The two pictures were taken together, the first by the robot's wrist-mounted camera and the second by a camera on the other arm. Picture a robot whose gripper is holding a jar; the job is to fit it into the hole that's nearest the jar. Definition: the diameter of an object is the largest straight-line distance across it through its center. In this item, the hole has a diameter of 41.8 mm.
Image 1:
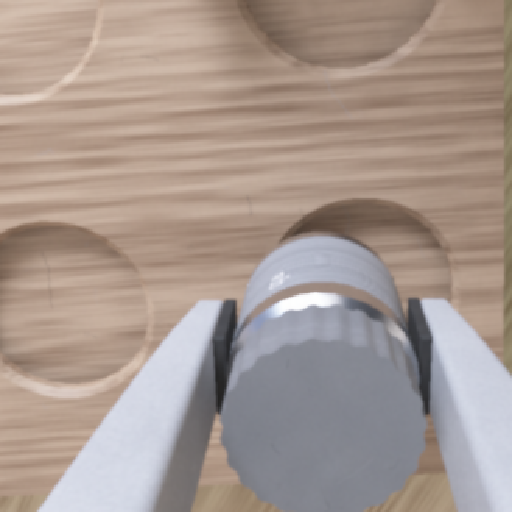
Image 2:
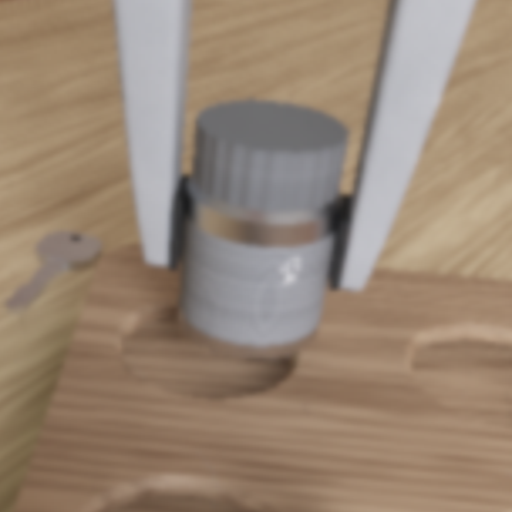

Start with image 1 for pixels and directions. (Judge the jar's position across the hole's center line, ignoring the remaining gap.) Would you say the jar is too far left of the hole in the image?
Yes

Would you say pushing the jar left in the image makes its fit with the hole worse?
Yes

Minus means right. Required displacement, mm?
-9.1 mm

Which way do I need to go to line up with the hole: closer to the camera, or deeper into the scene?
Deeper into the scene.
